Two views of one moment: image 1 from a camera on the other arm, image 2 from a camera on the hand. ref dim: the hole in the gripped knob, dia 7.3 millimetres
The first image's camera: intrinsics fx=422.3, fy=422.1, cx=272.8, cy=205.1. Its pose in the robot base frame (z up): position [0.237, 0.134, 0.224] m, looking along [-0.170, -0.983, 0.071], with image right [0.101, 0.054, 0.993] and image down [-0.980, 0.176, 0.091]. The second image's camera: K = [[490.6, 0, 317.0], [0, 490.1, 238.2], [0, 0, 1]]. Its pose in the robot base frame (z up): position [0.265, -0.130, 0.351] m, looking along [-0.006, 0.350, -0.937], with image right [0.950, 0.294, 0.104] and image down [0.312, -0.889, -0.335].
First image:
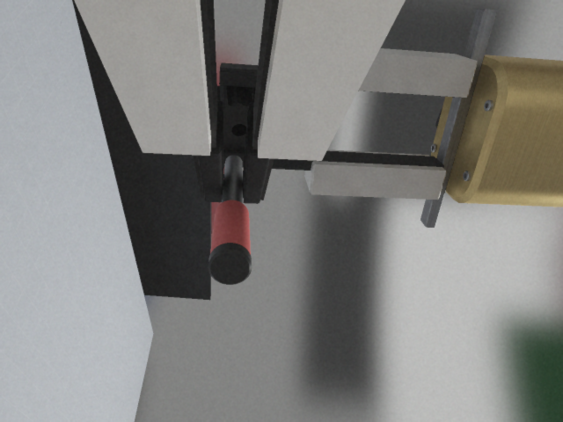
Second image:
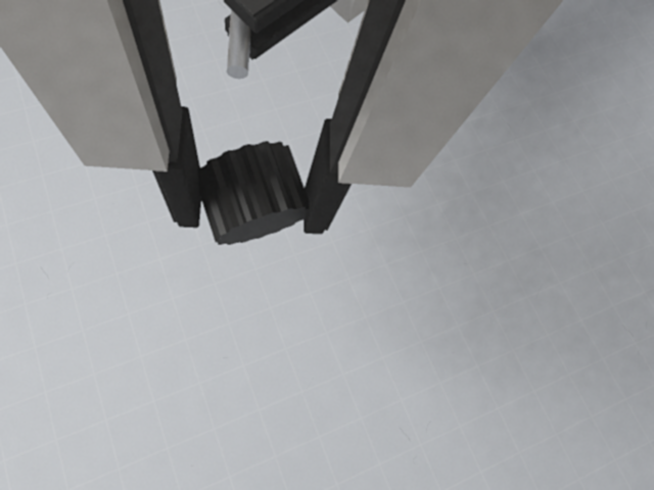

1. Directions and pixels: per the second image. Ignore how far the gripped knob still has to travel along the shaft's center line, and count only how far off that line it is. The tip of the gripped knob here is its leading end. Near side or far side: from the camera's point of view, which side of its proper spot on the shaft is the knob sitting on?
Near side
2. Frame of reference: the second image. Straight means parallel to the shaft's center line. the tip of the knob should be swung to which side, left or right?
right
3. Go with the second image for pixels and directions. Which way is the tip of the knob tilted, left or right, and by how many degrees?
Left, 21.2 degrees
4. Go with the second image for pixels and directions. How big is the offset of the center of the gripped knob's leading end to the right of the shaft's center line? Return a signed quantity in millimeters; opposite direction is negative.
3.4
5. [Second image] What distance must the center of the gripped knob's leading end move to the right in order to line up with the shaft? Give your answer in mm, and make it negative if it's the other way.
-3.4
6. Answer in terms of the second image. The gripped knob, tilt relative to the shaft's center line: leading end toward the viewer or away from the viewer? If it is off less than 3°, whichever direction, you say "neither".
toward
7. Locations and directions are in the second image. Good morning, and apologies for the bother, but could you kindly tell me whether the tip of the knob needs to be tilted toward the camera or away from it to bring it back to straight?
Away
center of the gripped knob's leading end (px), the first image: (239, 130)
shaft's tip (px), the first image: (233, 163)
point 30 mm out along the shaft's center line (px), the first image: (234, 139)
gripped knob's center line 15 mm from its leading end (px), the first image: (237, 110)
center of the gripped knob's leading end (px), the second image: (243, 164)
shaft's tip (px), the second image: (237, 72)
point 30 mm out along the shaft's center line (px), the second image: (231, 157)
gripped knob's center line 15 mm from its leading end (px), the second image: (259, 210)
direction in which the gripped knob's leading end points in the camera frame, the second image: [-0.33, -0.93, 0.14]
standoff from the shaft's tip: 33.0 mm
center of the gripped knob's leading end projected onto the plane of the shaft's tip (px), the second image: (248, 69)
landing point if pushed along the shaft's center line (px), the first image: (239, 155)
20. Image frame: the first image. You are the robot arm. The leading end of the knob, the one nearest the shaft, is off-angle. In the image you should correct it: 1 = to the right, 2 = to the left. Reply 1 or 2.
2
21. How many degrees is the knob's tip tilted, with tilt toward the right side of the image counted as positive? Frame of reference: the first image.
4.6°
